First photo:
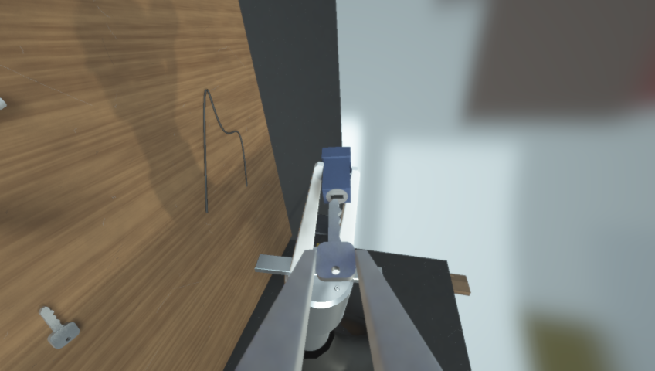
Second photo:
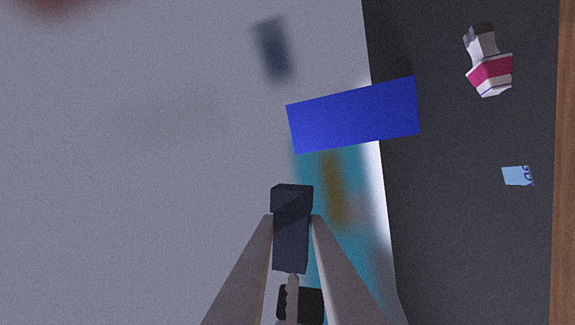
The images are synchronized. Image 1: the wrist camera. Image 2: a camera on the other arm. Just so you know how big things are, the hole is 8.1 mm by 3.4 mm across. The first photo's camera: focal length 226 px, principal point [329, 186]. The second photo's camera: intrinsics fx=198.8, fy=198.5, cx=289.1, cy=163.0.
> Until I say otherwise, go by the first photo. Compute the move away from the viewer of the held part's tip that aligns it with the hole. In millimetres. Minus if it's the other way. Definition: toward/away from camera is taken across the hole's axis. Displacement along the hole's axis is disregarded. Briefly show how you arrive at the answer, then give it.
Tip at [335, 200], hole at [336, 196]
Gap along the axis ≈ 4.2 mm
Pushed straight in, it lands at [335, 195]
Its miss has a component of 1.0 px toward the viewer
Scale that way ≈ 1.13 px/mm
Offset = 1.0 / 1.13 = 0.9 mm
So: 0.9

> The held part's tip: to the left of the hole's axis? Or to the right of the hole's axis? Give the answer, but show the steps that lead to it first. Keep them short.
Tip at [335, 200], hole at [336, 196]
Gap along the axis ≈ 4.2 mm
Pushed straight in, it lands at [335, 195]
Its miss has a component of 1.5 px to the left
Scale that way ≈ 1.62 px/mm
Offset = 1.5 / 1.62 = 0.9 mm
So: Left

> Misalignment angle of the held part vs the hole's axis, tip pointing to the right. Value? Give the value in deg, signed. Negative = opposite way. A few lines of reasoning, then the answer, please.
Tip at [335, 200]
30 mm back along its center line: [335, 244]
If it were straight, that would be at [335, 244]
The difference has a component of 0.6 px to the right
At about 1.98 px/mm, that's 0.6 / 1.98 = 0.3 mm
Its rear end leans asin(0.3 / 30) = 1° that way, so its tip points to the left
So: -1
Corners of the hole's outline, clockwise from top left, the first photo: [330, 195], [343, 194], [343, 198], [330, 198]
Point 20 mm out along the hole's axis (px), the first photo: [336, 222]
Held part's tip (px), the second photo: [292, 272]
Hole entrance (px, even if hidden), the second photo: [290, 265]
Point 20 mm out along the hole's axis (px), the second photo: [289, 301]
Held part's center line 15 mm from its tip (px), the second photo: [291, 299]
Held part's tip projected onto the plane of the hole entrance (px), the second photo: [292, 265]
